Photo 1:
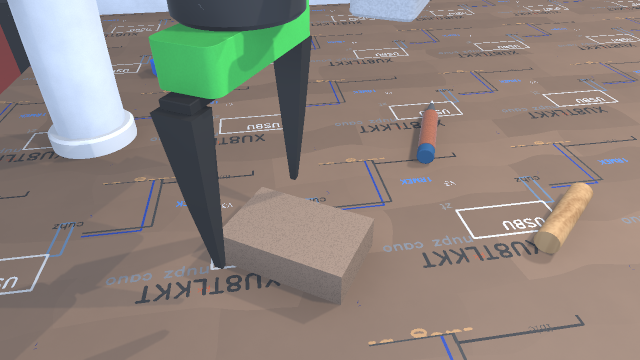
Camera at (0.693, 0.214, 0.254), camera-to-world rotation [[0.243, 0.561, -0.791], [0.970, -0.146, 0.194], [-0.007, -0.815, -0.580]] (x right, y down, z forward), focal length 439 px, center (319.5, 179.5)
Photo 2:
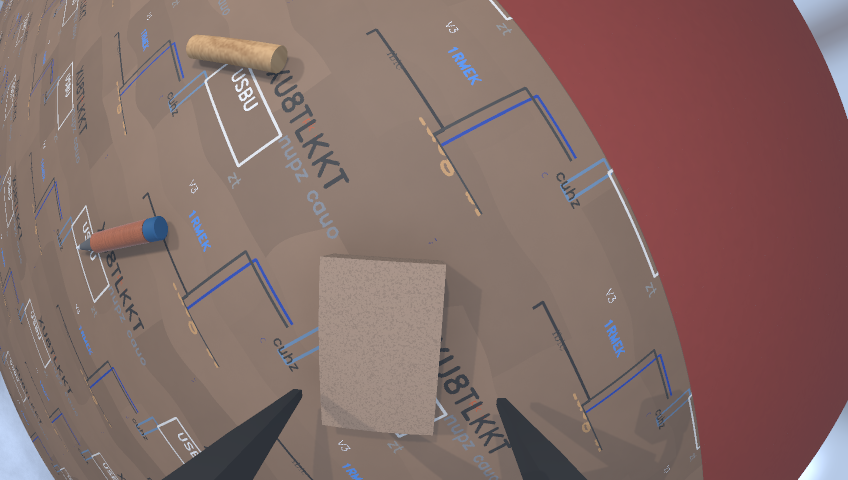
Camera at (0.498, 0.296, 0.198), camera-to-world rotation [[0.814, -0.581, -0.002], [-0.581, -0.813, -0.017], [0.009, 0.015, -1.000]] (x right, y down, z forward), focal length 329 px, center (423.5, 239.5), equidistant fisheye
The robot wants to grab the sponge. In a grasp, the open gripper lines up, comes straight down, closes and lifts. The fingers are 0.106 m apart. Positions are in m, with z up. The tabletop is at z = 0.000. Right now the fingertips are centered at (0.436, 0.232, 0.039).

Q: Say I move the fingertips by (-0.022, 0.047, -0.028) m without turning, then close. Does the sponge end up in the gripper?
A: No.
